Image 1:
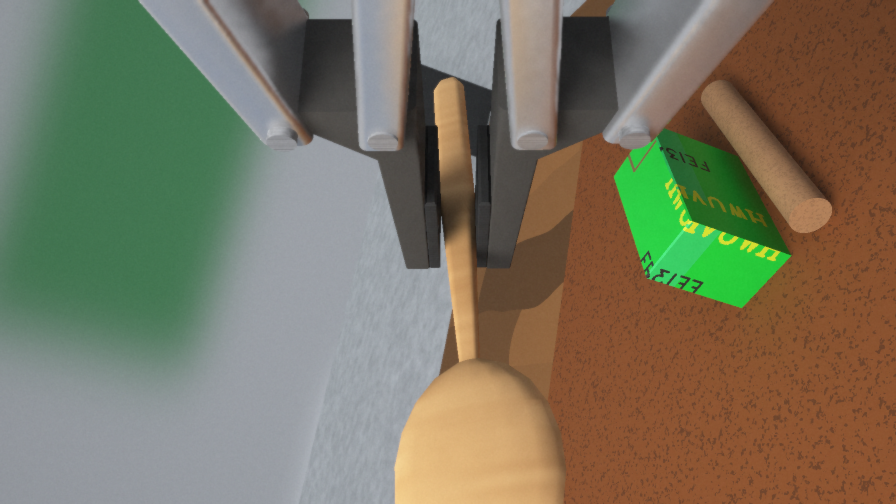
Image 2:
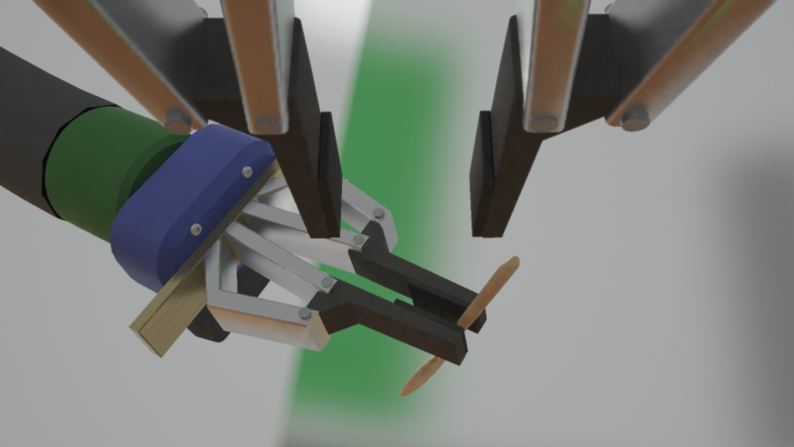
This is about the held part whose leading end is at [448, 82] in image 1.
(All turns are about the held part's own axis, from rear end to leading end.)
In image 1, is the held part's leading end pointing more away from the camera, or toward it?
away

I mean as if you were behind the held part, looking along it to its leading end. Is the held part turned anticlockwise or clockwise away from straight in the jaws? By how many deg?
anticlockwise, 16 degrees

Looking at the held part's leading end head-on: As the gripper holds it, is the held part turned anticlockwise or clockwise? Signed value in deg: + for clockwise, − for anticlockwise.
16
